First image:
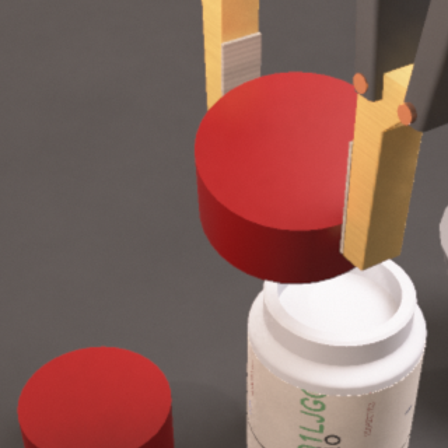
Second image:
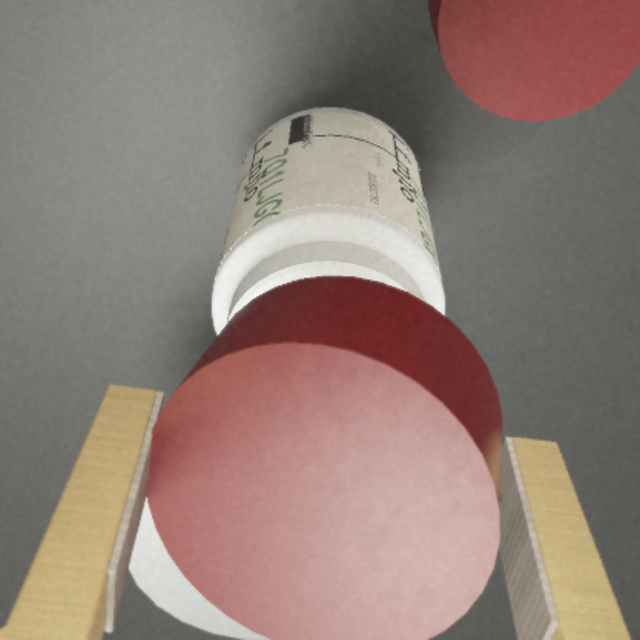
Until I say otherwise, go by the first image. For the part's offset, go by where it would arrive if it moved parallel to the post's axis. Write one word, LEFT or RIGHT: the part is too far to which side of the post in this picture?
LEFT
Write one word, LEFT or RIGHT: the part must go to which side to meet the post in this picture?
RIGHT
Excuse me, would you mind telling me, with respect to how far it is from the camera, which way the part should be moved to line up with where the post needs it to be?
Farther from the camera
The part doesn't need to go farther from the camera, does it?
Yes, it does.
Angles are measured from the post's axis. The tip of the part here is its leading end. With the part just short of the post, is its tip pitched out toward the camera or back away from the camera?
Back away from the camera
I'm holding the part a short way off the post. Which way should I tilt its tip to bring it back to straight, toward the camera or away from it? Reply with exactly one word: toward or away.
toward
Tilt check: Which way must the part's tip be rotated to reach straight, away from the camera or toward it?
The tip must be rotated 16° toward the camera.
